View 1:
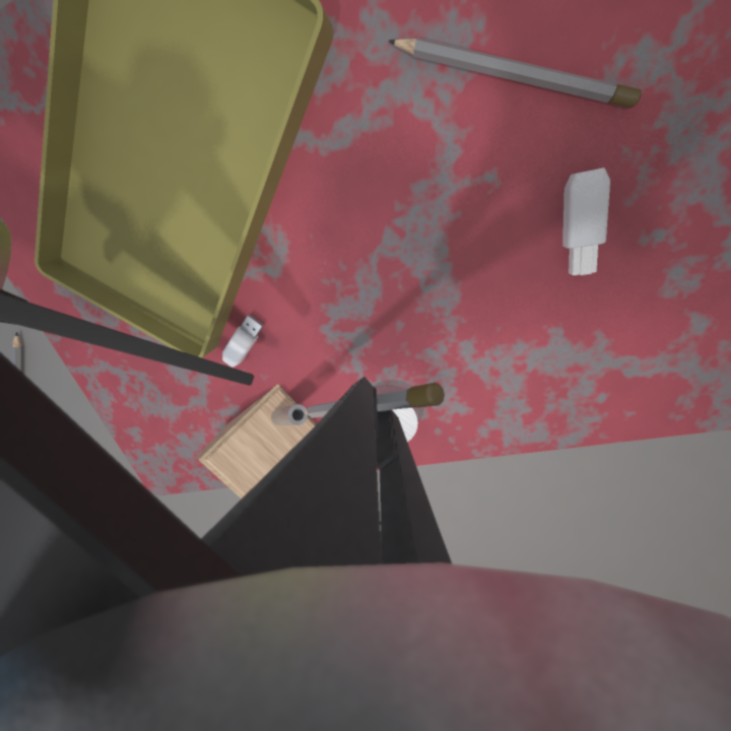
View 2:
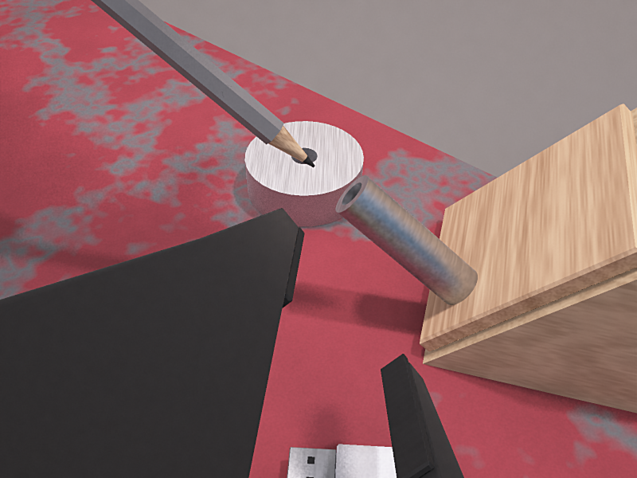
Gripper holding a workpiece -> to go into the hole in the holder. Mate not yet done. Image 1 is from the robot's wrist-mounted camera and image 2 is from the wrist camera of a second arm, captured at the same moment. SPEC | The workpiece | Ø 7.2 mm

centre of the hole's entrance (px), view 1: (298, 414)
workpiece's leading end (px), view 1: (304, 412)
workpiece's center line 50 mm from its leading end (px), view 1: (339, 407)
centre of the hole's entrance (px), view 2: (351, 193)
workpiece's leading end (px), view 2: (314, 166)
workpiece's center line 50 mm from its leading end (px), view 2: (159, 37)
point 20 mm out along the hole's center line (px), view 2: (296, 146)
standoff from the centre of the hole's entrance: 13 mm
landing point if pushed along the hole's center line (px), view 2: (349, 196)
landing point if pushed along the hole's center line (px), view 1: (298, 413)
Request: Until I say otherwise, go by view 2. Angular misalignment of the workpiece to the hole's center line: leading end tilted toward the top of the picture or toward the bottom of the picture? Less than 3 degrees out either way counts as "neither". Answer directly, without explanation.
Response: neither
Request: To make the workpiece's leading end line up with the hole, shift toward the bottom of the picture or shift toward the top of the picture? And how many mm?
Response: up, 1 mm
